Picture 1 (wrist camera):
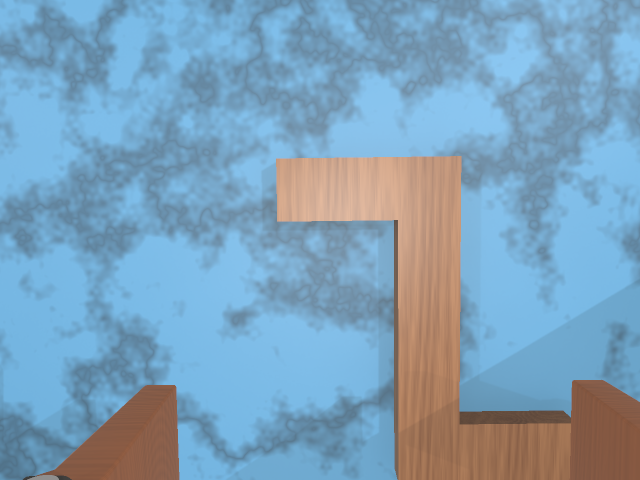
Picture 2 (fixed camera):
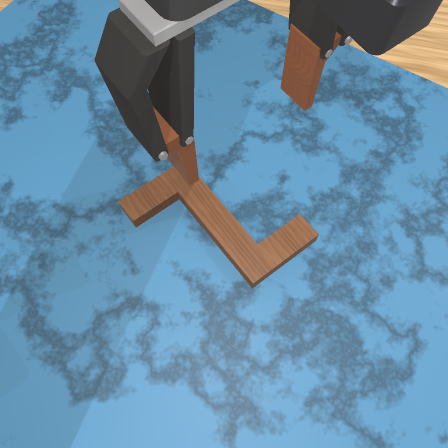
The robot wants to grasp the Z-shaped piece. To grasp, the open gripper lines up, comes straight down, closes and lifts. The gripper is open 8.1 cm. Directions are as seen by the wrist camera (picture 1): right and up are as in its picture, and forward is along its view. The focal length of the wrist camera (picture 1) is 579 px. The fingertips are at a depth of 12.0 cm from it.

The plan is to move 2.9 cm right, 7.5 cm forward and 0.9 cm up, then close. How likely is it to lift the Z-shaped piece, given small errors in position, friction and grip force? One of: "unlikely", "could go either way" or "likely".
unlikely

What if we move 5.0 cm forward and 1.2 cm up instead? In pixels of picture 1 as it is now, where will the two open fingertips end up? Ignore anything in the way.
[219, 340] and [496, 337]

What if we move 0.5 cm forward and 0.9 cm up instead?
[183, 391] and [560, 387]

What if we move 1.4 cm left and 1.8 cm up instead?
[108, 351] and [500, 346]

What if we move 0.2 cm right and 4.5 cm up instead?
[185, 220] and [578, 215]

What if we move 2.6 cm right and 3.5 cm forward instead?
[307, 395] and [611, 391]
